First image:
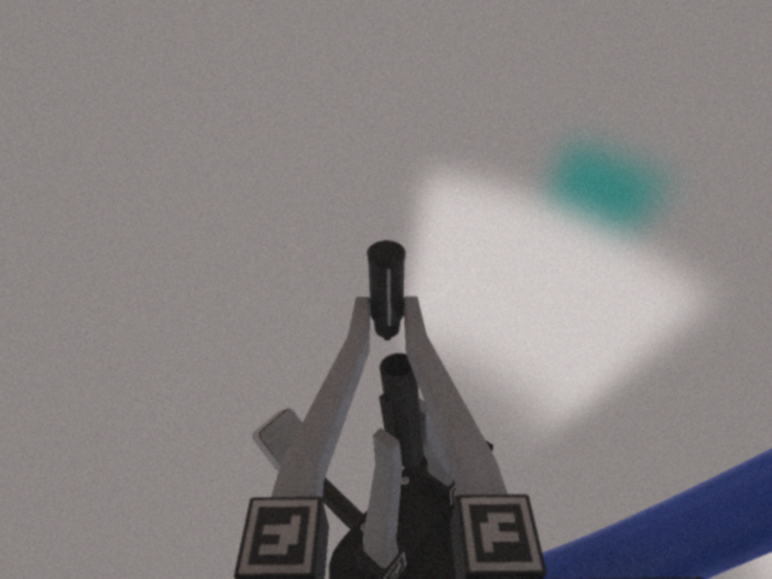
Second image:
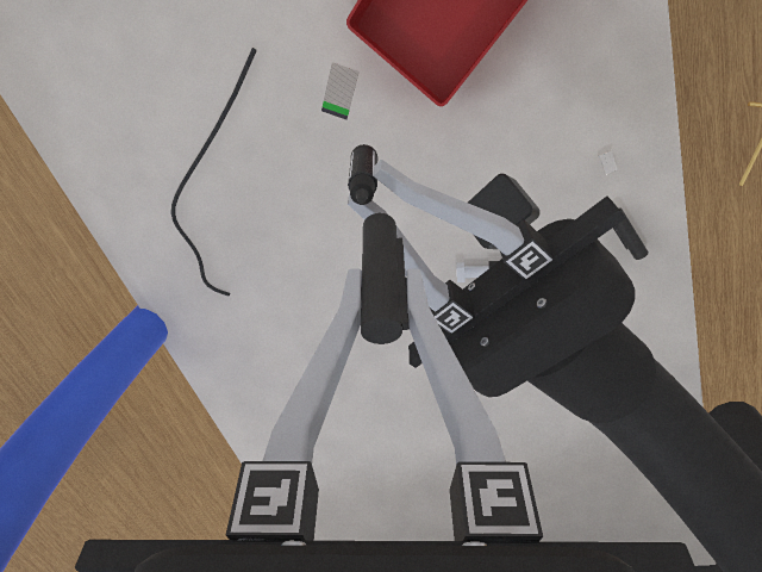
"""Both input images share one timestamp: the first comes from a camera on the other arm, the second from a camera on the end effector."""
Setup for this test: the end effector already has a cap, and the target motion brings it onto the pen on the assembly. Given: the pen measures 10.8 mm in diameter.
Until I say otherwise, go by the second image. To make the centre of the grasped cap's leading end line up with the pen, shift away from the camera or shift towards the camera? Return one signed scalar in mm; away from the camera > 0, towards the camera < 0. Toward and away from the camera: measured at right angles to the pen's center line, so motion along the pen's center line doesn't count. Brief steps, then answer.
The second image: leading end at (379, 225), pen at (361, 200)
The first image: leading end at (397, 365), pen at (387, 337)
Let g be the gap along the axis, d the offset away from the second image's camera, and s the offset to the right in the second image
s ≈ 7.6 mm
In the second image it looks 9.9 mm out along the axis: 0.48 g + 0.88 d - 0.04 s = 9.9
In the first image it looks 10.2 mm out along the axis: 0.68 g + 0.46 d + 0.57 s = 10.2
Solving: g = 1.2 mm, d = 10.9 mm
=> -10.9
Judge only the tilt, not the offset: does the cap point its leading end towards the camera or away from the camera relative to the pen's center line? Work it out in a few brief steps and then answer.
If it were straight, the cap would be seen about 32° from end-on
It's seen about 39° from end-on
Its rear end leans 39 - 32 = 7° away from the camera, so its leading end points towards the camera
=> towards
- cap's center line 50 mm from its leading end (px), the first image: (407, 446)
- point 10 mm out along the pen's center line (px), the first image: (387, 354)
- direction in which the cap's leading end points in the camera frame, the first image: [-0.10, -0.81, -0.58]
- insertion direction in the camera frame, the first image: [-0.01, -0.75, -0.66]
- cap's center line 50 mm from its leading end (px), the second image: (381, 319)
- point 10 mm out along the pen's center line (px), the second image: (360, 213)
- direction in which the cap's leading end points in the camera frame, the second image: [-0.01, -0.73, 0.69]
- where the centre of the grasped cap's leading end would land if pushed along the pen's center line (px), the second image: (379, 224)
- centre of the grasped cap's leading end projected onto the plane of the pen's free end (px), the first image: (397, 363)
